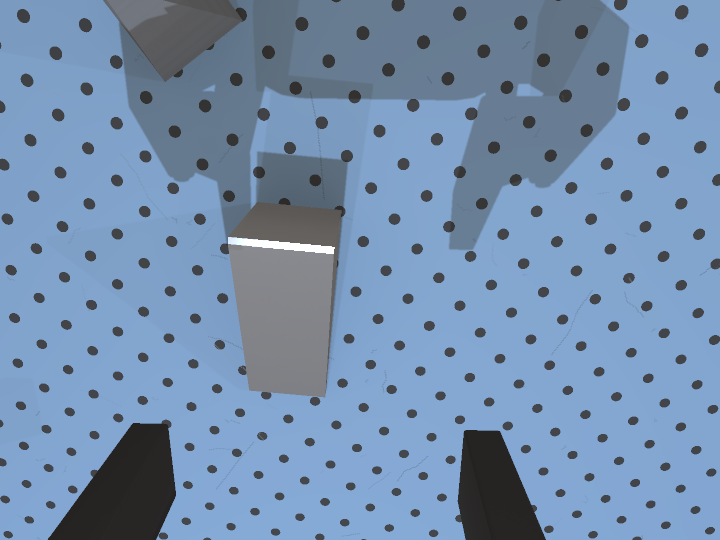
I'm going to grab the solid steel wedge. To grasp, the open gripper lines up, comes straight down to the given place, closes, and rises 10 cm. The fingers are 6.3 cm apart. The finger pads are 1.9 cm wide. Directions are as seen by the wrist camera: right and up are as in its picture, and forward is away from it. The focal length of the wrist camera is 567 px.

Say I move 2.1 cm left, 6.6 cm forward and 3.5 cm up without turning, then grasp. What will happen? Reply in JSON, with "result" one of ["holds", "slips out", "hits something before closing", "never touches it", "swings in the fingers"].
{"result": "holds"}

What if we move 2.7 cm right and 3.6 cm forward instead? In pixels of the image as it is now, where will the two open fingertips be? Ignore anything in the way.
(310, 418) and (534, 422)

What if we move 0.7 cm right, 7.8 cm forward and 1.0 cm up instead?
(264, 359) and (441, 362)

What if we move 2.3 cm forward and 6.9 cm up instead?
(201, 166) and (444, 170)

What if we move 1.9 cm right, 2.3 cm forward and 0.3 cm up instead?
(276, 417) and (519, 422)
